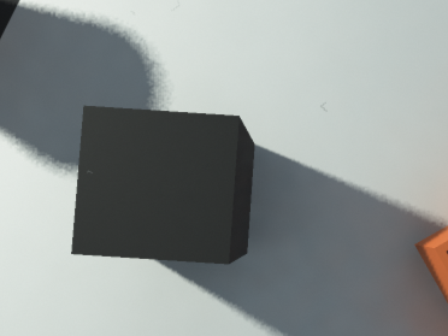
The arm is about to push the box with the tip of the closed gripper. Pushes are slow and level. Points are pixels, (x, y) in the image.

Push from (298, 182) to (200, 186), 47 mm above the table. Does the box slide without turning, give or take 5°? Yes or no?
Yes
